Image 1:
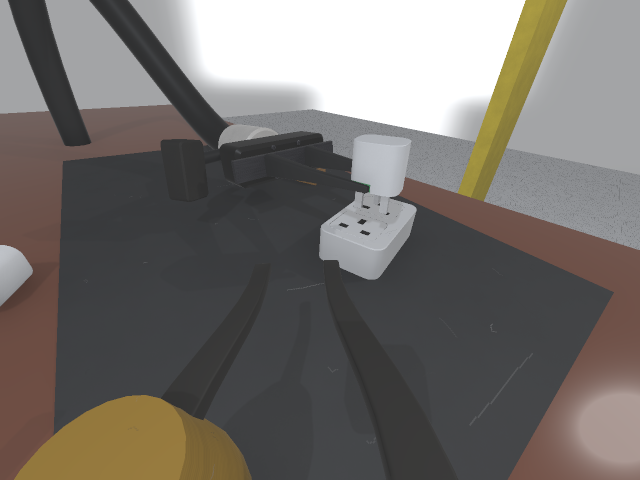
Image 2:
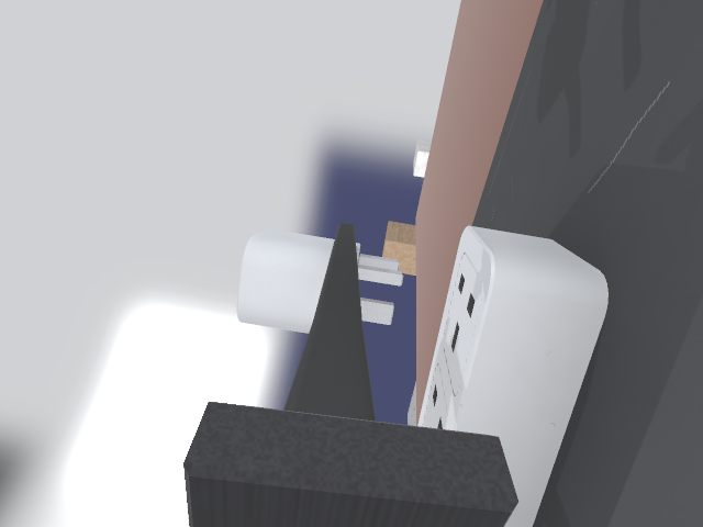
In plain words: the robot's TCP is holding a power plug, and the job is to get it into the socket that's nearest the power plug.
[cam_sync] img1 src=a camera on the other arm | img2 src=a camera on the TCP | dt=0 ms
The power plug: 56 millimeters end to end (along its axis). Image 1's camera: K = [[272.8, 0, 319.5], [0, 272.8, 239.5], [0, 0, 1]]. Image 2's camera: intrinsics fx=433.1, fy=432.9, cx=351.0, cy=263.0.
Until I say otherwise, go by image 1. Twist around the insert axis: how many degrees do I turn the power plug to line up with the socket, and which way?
5°, clockwise
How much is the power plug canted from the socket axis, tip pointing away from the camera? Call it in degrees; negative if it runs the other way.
-1
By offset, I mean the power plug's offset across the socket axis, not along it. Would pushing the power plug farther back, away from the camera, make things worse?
No
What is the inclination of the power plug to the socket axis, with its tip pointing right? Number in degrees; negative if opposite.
2
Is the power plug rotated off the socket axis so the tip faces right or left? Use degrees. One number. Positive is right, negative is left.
2
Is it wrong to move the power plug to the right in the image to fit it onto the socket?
Yes
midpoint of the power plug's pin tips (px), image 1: [374, 206]
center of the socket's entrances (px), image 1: [358, 224]
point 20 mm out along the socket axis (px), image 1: [361, 205]
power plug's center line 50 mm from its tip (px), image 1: [381, 147]
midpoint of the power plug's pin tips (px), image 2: [396, 295]
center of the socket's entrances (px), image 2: [459, 318]
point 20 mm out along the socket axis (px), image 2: [404, 308]
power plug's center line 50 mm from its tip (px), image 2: [268, 275]
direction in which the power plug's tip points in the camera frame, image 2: [0.99, 0.16, -0.02]
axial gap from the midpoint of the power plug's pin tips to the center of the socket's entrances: 23.1 mm
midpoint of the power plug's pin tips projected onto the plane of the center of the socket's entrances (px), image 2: [455, 306]
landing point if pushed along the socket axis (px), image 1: [370, 228]
